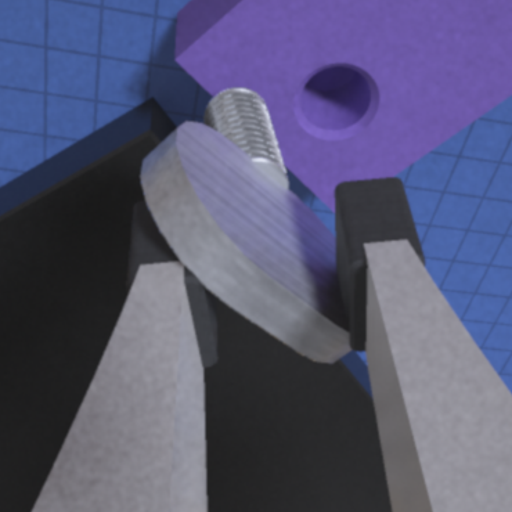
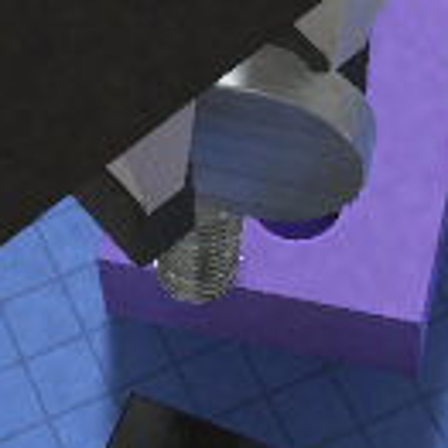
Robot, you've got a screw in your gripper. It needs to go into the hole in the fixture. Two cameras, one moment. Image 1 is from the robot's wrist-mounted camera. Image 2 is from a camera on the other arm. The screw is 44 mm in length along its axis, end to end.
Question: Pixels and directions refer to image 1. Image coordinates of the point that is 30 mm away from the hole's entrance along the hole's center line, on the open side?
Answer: (365, 225)

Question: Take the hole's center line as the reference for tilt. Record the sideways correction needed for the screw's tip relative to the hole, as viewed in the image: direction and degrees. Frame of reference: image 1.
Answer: Right, 5°

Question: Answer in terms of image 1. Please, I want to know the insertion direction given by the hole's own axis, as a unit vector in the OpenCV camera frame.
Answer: [-0.08, -0.70, 0.71]

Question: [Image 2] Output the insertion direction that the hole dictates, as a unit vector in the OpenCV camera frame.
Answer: [0.06, 0.56, 0.83]

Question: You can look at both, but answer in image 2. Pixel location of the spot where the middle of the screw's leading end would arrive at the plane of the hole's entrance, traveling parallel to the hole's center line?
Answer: (197, 271)

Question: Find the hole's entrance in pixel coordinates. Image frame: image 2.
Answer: (297, 194)

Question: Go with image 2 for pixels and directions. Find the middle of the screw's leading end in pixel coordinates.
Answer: (196, 267)

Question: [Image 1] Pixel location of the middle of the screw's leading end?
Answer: (236, 115)

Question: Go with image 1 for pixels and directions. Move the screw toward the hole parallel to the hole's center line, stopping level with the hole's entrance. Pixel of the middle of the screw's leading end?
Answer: (235, 111)

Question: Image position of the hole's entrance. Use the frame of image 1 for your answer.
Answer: (336, 103)

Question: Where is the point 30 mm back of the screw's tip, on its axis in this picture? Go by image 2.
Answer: (203, 131)

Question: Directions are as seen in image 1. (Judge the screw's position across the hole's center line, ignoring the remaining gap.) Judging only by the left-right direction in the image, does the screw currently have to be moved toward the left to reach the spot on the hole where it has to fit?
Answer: No

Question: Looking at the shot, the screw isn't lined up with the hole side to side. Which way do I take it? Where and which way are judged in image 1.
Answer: Right

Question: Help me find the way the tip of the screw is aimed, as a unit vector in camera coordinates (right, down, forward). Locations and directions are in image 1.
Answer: [-0.17, -0.68, 0.71]

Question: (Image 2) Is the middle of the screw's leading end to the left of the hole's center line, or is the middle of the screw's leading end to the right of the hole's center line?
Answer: left

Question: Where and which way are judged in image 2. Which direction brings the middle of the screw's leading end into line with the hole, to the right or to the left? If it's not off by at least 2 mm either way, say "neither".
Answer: right
